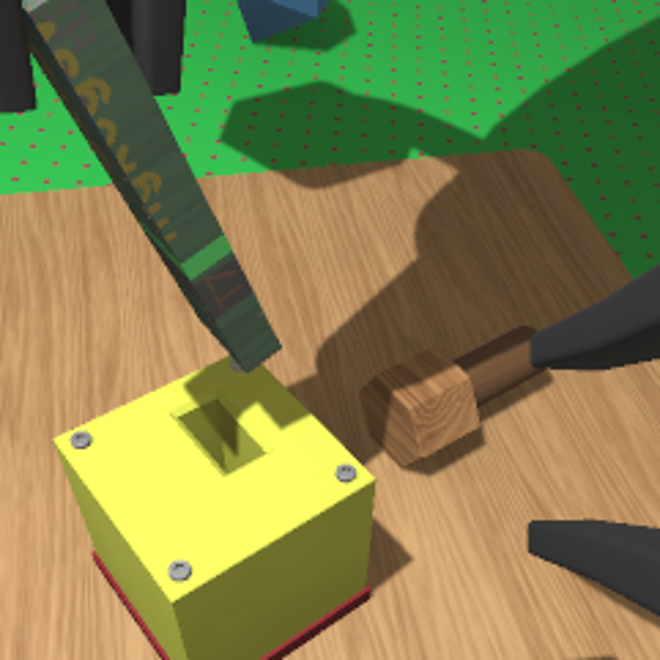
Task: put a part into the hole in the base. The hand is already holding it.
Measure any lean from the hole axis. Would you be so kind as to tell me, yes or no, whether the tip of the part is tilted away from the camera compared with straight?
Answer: Yes
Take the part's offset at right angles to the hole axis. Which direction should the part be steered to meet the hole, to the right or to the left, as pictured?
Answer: It should be steered to the left.
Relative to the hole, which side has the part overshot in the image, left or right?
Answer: Right
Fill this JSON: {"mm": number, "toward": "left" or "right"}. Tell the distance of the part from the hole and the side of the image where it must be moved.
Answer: {"mm": 7.7, "toward": "left"}
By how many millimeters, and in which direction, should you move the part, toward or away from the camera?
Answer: 4.0 mm toward the camera
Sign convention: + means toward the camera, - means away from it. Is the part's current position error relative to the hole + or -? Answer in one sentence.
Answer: The error is -.
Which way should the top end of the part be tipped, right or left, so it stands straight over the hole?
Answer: It should be tipped right.
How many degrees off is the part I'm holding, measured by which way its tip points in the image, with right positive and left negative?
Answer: 17°
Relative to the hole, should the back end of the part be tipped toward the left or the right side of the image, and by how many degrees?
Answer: Toward the right side, 17 degrees
